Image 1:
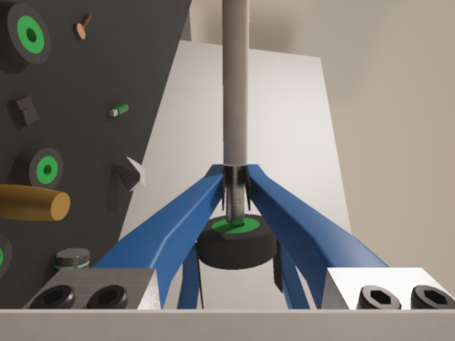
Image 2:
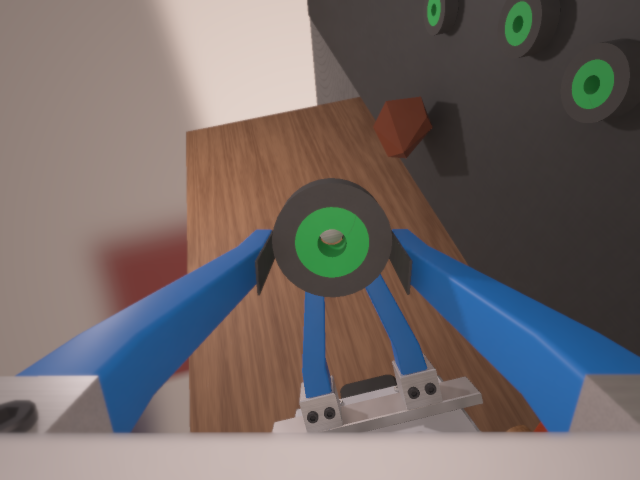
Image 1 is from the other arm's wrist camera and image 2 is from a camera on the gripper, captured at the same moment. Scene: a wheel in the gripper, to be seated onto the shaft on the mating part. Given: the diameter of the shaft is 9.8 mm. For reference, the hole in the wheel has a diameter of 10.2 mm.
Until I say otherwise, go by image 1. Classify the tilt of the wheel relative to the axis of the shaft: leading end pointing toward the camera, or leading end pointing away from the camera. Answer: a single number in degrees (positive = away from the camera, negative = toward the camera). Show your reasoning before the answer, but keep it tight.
Leading end at [235, 224]
10 mm back along its center line: [236, 242]
If it were straight, that would be at [235, 242]
The difference has a component of 0.5 px toward the camera
At about 0.86 px/mm, that's 0.5 / 0.86 = 0.6 mm
Its back end leans asin(0.6 / 10) = 3° that way, so its leading end points away from the camera
So: +3

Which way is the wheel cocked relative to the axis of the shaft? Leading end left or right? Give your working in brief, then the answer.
Leading end at [235, 224]
10 mm back along its center line: [236, 242]
If it were straight, that would be at [235, 242]
The difference has a component of 1.4 px right
At about 1.88 px/mm, that's 1.4 / 1.88 = 0.7 mm
Its back end leans asin(0.7 / 10) = 4° that way, so its leading end points left
So: left
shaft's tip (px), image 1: [235, 220]
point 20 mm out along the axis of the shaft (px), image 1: [235, 256]
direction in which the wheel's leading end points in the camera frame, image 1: [-0.08, -0.99, -0.11]
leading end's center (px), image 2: [331, 232]
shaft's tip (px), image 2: [331, 230]
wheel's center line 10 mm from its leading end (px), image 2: [331, 240]
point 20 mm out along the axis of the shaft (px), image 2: [335, 243]
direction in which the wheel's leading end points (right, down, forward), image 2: [0.00, -0.32, 0.95]
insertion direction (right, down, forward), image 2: [-0.06, -0.24, 0.97]
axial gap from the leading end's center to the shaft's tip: 2.1 mm
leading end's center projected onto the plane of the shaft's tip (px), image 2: [331, 231]
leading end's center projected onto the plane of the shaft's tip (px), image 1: [235, 220]
